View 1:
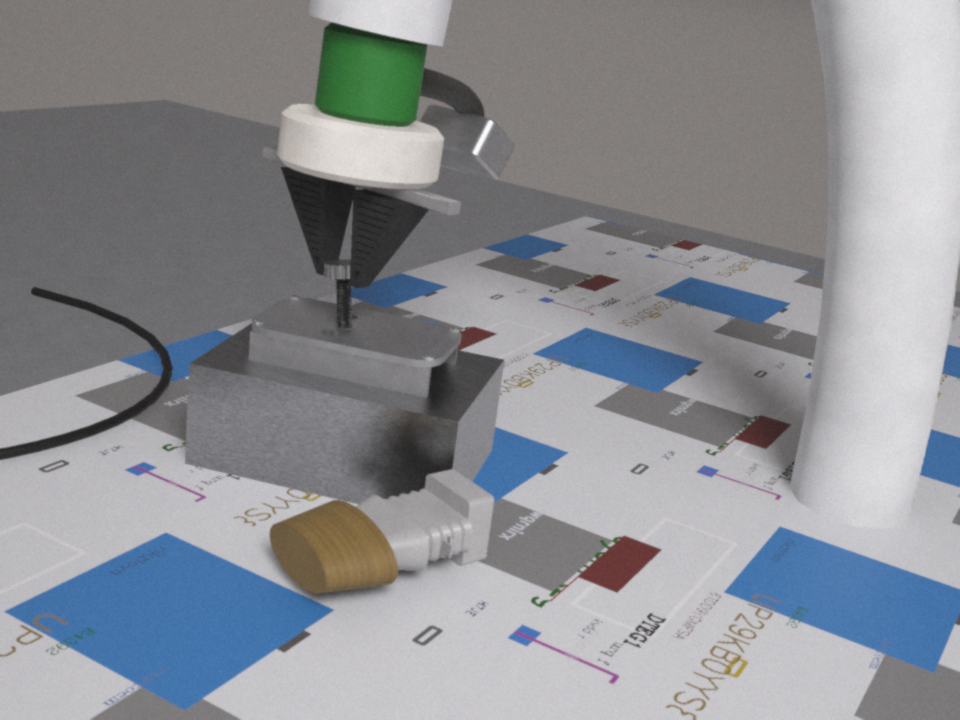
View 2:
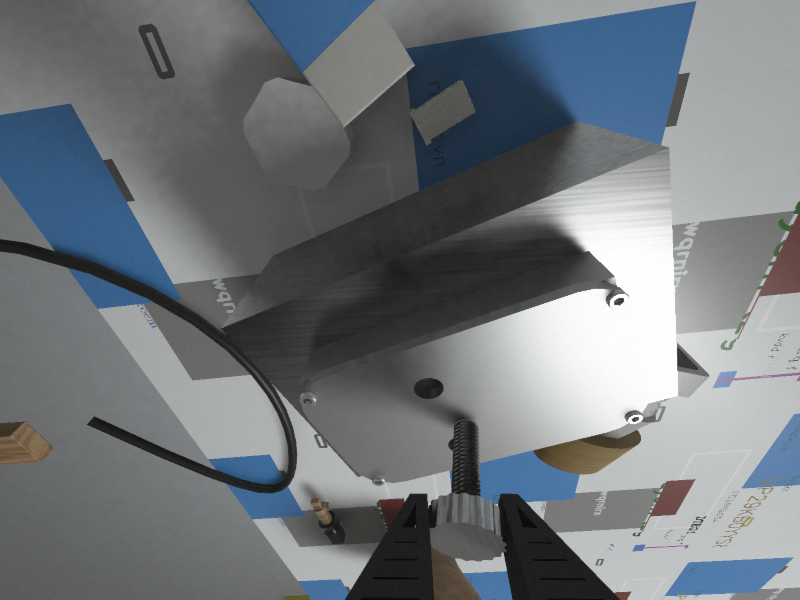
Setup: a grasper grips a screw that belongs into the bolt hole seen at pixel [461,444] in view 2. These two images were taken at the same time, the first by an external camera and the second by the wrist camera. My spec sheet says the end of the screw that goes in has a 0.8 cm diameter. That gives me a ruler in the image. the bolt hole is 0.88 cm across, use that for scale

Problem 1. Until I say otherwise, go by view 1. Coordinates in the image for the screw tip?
[344, 328]
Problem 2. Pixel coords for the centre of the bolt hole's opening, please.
[328, 332]
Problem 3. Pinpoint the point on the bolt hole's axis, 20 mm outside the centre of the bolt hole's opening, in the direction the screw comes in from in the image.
[332, 294]
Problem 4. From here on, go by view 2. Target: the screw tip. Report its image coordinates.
[466, 426]
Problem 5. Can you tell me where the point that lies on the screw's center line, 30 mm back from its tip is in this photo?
[465, 529]
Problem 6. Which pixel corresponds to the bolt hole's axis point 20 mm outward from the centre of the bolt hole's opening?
[470, 506]
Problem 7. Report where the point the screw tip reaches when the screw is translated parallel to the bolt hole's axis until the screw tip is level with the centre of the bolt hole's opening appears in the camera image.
[465, 424]
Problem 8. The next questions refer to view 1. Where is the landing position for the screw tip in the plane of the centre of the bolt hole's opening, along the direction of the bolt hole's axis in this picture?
[344, 329]
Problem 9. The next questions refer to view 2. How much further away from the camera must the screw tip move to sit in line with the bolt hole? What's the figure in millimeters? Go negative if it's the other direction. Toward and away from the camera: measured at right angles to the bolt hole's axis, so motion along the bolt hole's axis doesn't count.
10.1
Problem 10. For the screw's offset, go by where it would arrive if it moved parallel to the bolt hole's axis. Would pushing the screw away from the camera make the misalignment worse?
No
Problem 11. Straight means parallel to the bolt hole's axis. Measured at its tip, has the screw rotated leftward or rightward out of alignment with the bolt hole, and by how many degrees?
Rightward, 9°
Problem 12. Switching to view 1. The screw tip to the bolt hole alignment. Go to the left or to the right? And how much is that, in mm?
left, 7.5 mm
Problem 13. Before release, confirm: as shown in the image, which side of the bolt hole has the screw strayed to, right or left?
Right
